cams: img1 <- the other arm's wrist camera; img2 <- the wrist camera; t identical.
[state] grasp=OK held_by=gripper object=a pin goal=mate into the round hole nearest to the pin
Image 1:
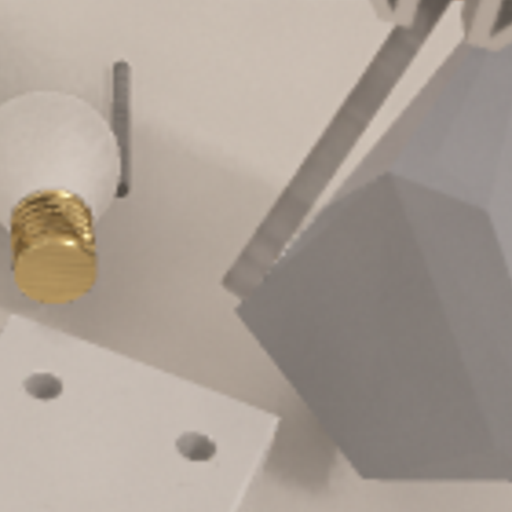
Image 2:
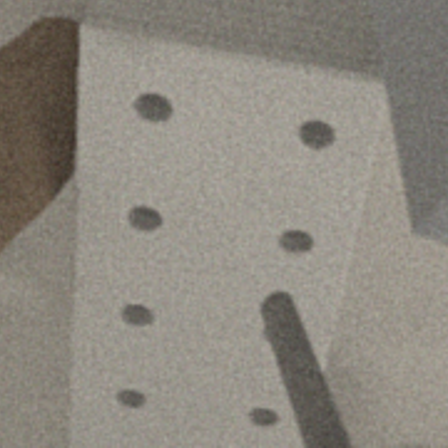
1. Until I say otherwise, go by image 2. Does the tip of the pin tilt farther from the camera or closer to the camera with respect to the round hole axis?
Farther
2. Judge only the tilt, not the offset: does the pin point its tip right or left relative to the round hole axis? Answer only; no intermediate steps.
Left
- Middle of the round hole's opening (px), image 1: [196, 445]
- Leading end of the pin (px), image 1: [233, 291]
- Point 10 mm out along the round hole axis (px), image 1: [209, 397]
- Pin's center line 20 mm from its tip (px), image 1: [319, 167]
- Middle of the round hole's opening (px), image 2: [315, 135]
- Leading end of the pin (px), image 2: [277, 307]
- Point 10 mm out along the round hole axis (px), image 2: [305, 185]
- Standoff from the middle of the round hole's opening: 29.9 mm
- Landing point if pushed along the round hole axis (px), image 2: [313, 136]
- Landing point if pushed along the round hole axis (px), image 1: [193, 446]
